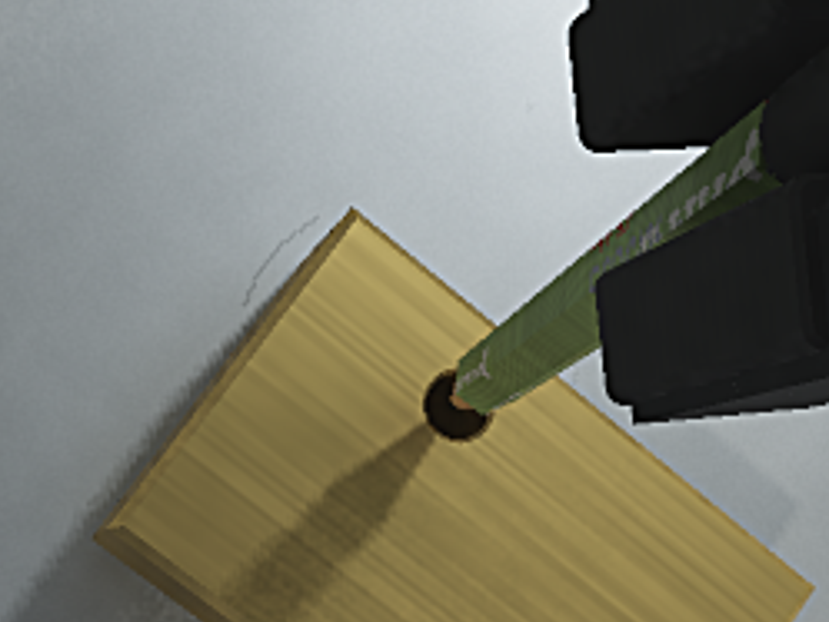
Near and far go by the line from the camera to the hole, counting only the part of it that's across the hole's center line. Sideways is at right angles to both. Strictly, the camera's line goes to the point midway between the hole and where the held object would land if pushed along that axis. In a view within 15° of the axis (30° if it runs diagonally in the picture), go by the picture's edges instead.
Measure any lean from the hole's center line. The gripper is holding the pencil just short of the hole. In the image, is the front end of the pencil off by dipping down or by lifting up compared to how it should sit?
down

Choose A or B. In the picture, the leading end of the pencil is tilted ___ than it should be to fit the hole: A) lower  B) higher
A

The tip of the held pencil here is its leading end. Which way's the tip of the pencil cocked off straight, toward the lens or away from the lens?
Away

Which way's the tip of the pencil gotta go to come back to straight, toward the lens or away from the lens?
Toward

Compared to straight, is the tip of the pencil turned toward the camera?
No

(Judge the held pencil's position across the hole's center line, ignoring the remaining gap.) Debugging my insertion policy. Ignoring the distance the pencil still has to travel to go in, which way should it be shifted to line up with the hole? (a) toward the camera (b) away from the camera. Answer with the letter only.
b

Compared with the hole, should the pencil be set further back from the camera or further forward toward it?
Further back
